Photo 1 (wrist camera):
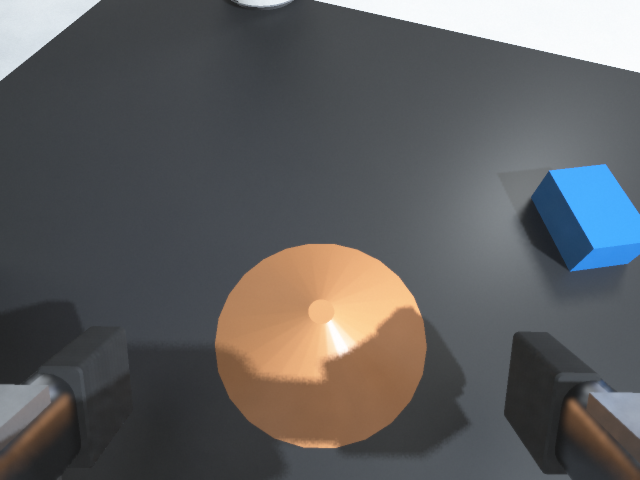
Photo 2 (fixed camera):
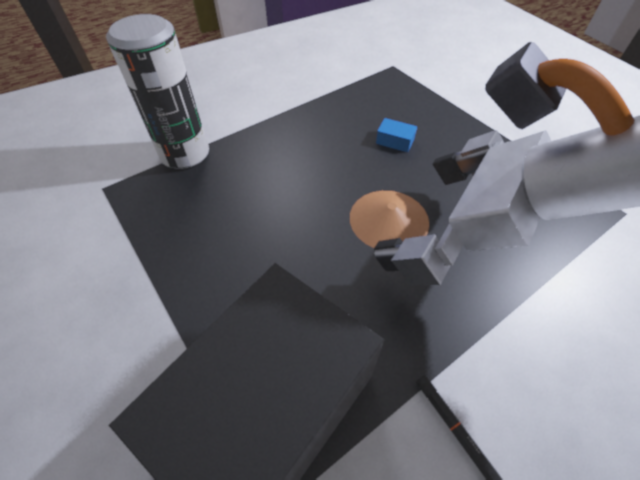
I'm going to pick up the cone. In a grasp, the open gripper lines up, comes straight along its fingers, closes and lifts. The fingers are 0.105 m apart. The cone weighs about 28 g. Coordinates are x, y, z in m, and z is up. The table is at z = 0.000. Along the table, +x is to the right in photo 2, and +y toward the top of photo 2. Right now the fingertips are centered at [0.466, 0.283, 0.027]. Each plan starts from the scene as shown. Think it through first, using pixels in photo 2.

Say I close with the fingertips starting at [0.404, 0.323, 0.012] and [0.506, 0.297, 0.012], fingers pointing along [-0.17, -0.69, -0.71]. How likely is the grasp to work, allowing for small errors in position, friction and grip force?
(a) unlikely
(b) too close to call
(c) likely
Open fingertips: [342, 189] and [452, 209]
Their height above the table: 0.012 m
Way in: clear.
The fingers overlap it by 0.003 m from their tips.
They meet a corner or a slope.
That's too steep for friction to hold.
Answer: a

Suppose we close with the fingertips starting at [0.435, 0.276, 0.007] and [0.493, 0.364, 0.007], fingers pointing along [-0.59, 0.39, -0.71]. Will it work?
Open fingertips: [378, 230] and [425, 164]
Their height above the table: 0.007 m
Way in: a finger hits the cone at [392, 240].
Answer: No
